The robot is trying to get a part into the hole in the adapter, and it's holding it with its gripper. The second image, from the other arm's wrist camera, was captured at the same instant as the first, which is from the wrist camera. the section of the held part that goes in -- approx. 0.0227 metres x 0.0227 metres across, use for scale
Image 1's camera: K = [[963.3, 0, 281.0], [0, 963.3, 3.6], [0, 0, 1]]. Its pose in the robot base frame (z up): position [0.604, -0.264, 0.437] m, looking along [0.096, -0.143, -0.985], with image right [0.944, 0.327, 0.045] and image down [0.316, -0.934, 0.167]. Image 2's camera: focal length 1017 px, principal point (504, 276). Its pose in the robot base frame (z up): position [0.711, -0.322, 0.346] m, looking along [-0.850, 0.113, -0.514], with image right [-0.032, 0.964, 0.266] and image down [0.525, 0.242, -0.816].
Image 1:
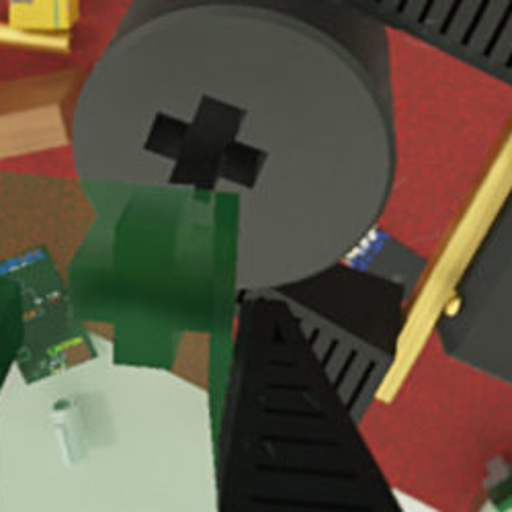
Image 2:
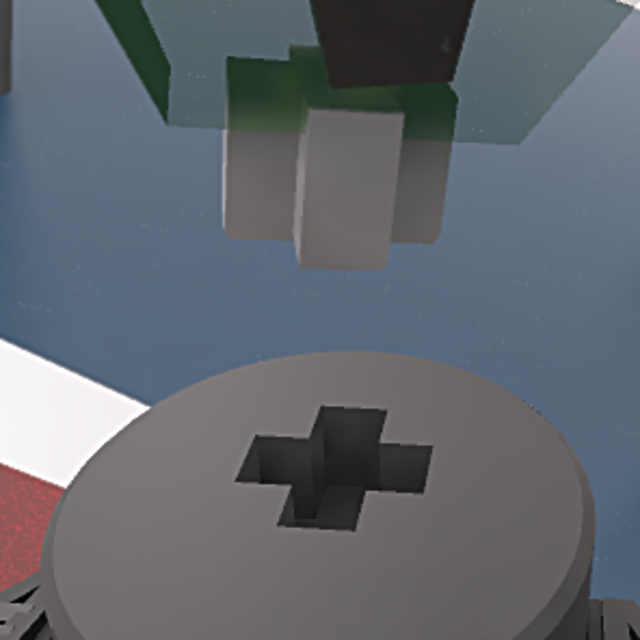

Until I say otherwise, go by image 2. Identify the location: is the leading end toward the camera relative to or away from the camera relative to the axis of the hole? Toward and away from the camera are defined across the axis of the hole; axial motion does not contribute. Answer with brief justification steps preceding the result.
Image 2: leading end at (329, 225), hole at (336, 463)
Image 1: leading end at (166, 244), hole at (205, 150)
Let g be the gap along the axis, d the offset away from image 2's camera, and s the offset to the right in image 2
s ≈ 1.1 mm
In image 2 it looks 25.8 mm out along the axis: 0.77 g + 0.64 d = 25.8
In image 1 it looks -2.0 mm across the axis (right is positive): -0.99 d - 0.15 s = -2.0
Solving: g = 32.0 mm, d = 1.9 mm
Answer: Away
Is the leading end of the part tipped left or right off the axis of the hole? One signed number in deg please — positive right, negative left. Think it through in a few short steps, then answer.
Leading end at (329, 225)
10 mm back along its center line: (337, 139)
If it were straight, that would be at (324, 140)
The difference has a component of 12.8 px right
At about 9.62 px/mm, that's 12.8 / 9.62 = 1.3 mm
Its rear end leans asin(1.3 / 10) = 7° that way, so its leading end points left
Answer: -7
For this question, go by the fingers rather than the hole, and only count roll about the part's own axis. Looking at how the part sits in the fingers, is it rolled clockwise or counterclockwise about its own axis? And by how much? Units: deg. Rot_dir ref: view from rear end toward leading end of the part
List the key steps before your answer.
Across its leading end, its midline runs from (228, 222) to (425, 227)
Square in the fingers, that would run from (228, 222) to (425, 227)
So it's rolled about 0°
Answer: 0°
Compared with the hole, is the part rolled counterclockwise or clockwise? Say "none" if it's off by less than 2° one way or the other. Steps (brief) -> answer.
Across its leading end, its midline runs from (228, 222) to (425, 227)
Matched to the hole, that would run from (232, 209) to (426, 240)
So it's rolled about 19° counterclockwise
Answer: Counterclockwise
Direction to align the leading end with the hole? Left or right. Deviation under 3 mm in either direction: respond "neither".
neither
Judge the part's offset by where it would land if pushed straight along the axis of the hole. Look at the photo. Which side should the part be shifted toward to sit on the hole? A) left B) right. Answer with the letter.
A
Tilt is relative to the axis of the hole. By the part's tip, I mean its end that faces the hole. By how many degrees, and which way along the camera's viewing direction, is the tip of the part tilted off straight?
2° toward the camera
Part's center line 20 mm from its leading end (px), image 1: (138, 312)
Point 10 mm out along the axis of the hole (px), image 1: (197, 178)
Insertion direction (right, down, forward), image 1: [0.07, -0.38, 0.92]
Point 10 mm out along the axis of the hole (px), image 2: (331, 397)
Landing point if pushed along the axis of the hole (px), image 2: (345, 453)
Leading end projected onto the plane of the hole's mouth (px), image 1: (196, 144)
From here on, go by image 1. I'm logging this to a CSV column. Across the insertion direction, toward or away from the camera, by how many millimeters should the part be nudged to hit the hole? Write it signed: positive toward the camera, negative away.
-0.8
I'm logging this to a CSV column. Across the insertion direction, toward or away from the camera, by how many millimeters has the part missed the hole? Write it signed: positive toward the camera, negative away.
0.8
